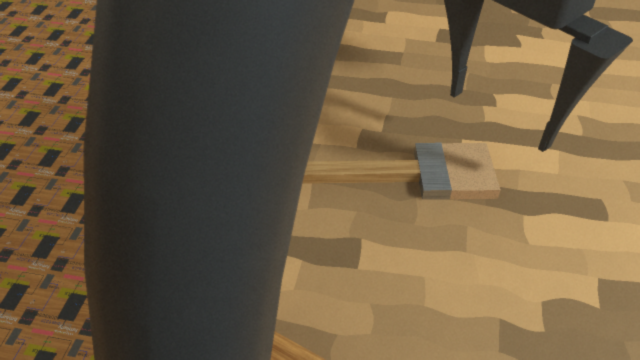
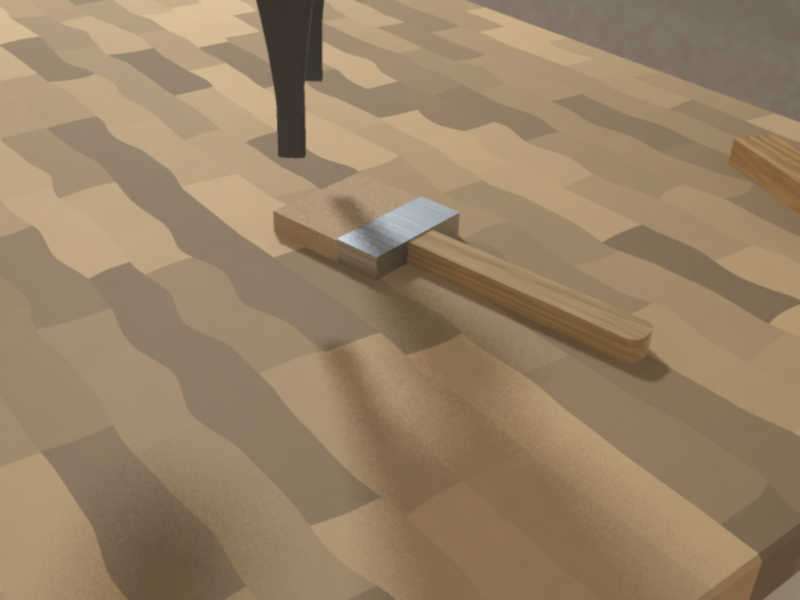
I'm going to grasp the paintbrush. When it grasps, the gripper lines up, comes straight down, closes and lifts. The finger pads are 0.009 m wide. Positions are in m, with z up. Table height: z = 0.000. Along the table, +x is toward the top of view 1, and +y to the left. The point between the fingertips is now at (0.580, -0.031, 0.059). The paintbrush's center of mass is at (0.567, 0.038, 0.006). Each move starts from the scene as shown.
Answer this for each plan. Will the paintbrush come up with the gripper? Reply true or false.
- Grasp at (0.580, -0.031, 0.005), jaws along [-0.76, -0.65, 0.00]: false
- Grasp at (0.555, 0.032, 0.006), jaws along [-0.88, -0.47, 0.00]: true
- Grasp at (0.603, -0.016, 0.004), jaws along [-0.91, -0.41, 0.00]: false
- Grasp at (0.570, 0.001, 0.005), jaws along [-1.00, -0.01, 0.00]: true
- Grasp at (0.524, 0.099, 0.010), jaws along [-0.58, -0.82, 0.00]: false
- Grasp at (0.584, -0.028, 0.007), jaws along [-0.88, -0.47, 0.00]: false
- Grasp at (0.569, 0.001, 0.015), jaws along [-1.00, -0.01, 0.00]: false
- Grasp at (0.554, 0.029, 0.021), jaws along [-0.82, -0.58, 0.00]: false
